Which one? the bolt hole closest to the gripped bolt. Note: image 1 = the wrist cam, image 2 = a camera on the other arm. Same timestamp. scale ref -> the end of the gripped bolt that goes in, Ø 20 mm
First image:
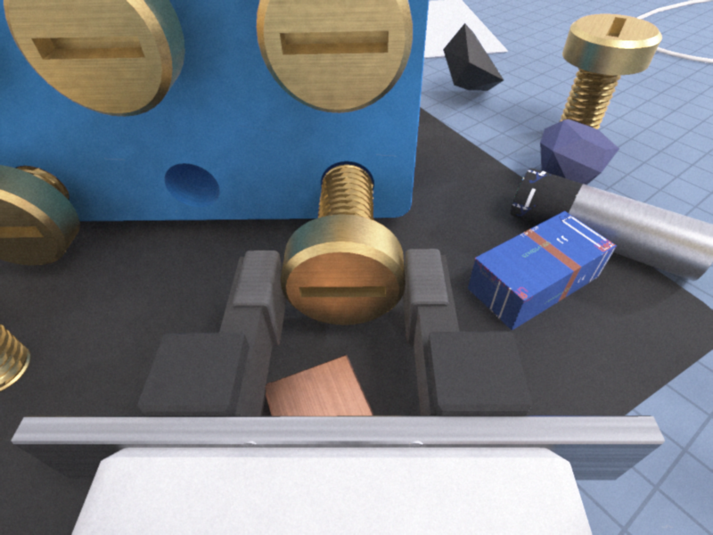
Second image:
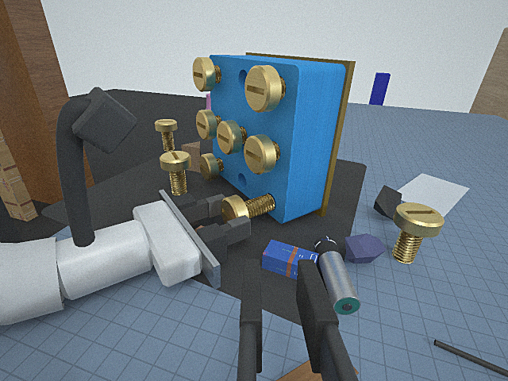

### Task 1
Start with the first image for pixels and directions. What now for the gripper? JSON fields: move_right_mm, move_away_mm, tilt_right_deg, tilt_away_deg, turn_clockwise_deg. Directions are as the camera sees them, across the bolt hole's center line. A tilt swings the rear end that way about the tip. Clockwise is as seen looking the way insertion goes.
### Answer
{"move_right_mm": 0.0, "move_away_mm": -0.3, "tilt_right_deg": 0, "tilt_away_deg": 0, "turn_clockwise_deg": 0}
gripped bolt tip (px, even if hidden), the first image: (347, 185)
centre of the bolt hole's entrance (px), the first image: (347, 184)
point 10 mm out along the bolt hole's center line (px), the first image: (346, 200)
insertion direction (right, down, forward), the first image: [0.01, -0.74, 0.67]
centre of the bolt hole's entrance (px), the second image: (270, 201)
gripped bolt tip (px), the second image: (270, 202)
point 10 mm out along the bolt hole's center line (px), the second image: (263, 204)
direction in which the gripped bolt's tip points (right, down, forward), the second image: [0.83, -0.24, 0.50]
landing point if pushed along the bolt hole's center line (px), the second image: (270, 202)
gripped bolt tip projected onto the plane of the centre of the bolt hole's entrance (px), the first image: (347, 184)
